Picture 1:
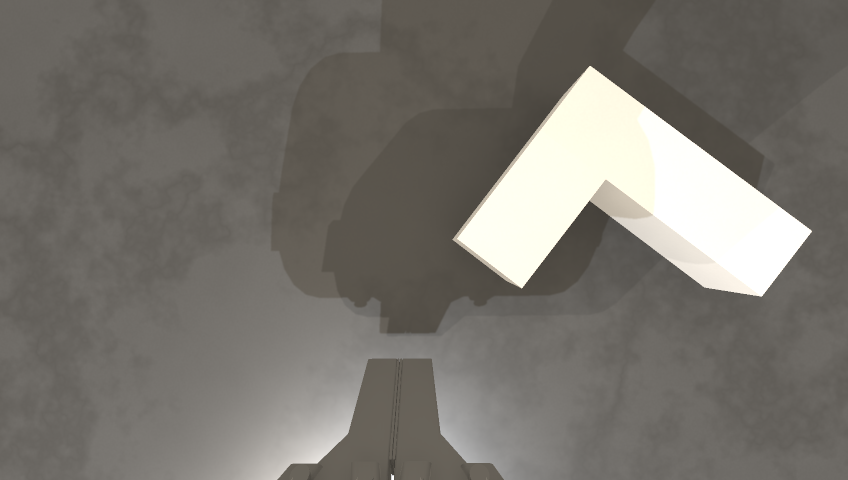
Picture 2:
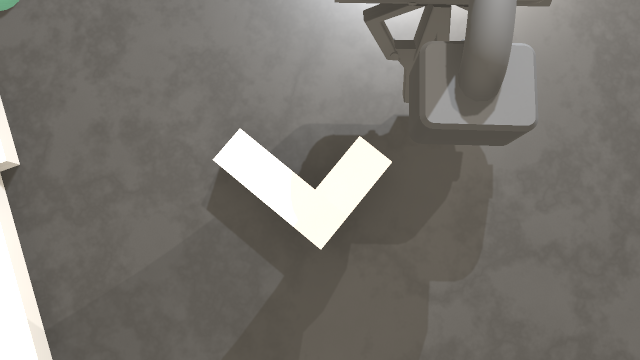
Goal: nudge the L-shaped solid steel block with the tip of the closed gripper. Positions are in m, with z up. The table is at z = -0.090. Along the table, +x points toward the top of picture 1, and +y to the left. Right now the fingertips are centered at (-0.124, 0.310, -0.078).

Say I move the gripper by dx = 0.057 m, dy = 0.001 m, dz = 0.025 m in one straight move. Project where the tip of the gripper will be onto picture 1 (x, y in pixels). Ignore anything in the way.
(386, 179)

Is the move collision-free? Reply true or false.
true

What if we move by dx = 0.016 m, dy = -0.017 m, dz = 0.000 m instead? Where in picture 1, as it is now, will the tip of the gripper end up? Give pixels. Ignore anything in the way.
(451, 319)

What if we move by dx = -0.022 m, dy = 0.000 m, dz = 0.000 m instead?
(400, 434)

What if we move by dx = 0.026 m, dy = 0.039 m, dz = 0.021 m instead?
(249, 298)

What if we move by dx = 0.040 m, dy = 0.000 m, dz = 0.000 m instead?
(400, 246)

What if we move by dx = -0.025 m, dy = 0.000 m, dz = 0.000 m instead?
(400, 443)
